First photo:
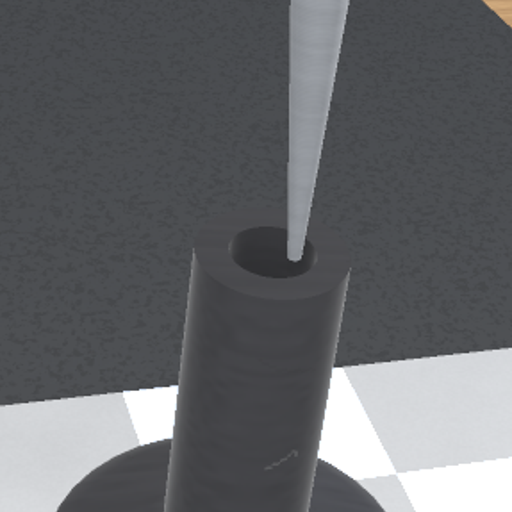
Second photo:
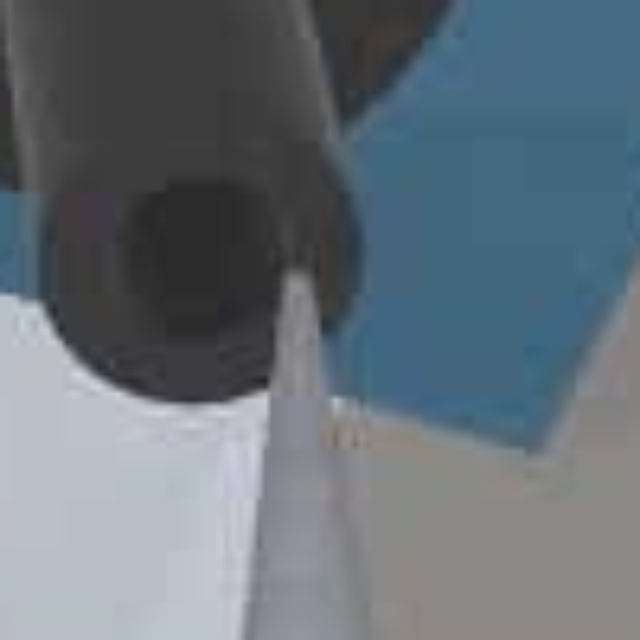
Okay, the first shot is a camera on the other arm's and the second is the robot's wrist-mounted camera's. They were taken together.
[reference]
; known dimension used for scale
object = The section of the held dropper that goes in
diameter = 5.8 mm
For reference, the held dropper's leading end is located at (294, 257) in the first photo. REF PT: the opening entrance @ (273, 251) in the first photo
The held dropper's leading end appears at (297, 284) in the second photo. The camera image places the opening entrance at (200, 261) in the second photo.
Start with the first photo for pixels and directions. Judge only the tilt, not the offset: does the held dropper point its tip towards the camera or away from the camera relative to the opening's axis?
towards

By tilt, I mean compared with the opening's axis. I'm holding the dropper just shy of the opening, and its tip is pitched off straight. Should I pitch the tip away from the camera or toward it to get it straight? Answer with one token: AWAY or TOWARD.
AWAY

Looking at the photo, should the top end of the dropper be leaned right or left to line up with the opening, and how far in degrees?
Right, 3°

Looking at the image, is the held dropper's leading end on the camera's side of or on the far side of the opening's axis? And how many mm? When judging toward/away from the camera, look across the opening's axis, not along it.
camera's side, 3.3 mm
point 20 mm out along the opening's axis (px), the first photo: (302, 46)
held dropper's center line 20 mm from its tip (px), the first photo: (316, 35)
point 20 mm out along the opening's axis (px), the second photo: (252, 536)
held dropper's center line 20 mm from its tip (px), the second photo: (305, 561)
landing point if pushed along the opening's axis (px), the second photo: (292, 258)
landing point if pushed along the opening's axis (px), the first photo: (291, 277)

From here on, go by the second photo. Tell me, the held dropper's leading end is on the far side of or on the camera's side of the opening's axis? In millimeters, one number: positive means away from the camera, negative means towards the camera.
0.8

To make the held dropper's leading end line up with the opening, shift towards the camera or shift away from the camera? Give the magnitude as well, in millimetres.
towards, 0.8 mm

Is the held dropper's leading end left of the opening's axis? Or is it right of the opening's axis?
right

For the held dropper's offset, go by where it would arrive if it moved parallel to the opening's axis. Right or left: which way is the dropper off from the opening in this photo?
It's off to the right.

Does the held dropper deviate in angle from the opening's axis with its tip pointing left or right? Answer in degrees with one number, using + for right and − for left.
6

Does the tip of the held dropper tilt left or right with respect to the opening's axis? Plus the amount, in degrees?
right, 6°
